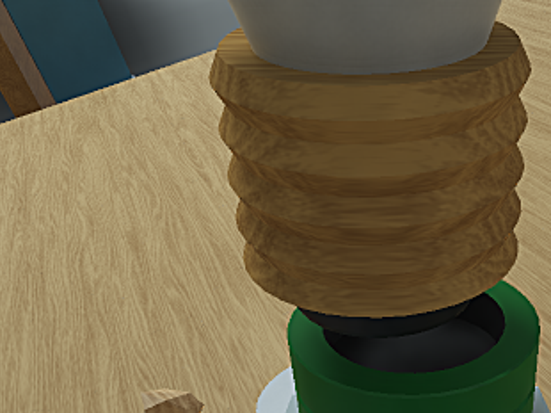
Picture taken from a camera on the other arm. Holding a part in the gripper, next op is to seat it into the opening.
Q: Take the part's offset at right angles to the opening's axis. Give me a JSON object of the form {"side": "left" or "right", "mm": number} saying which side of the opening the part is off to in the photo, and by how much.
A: {"side": "left", "mm": 4.9}
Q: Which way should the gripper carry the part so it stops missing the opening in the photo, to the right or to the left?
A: It should carry it to the right.
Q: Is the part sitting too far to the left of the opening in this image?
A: Yes
